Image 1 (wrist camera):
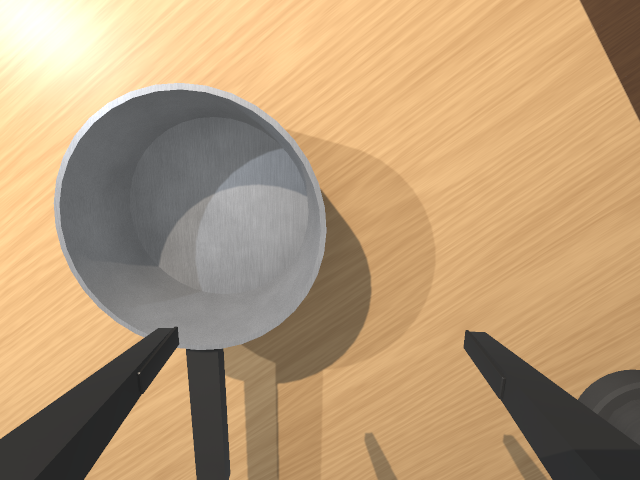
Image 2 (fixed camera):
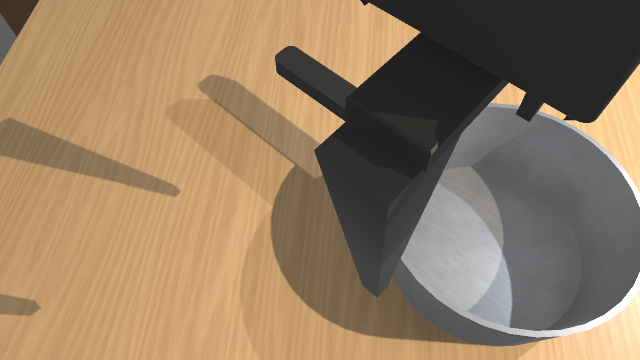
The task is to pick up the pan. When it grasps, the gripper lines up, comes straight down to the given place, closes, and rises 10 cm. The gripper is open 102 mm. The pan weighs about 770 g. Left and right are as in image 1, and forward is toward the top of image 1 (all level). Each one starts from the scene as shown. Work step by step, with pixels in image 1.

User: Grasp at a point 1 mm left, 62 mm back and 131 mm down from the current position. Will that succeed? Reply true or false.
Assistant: Open fingertips: (251, 322) and (389, 324)
Their height above the table: 40 mm
Way in: a finger hits the pan at (242, 343).
Answer: false

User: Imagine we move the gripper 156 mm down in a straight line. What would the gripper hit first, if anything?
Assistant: Path of the gripper's tip: (321, 337) to (322, 234)
Height above the table: 172 mm to 15 mm
Nothing is in the way.
Answer: Nothing

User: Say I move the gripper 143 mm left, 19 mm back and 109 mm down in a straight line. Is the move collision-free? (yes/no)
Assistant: Path of the gripper's tip: (321, 337) to (105, 279)
Height above the table: 172 mm to 62 mm
Nothing is in the way.
Answer: yes
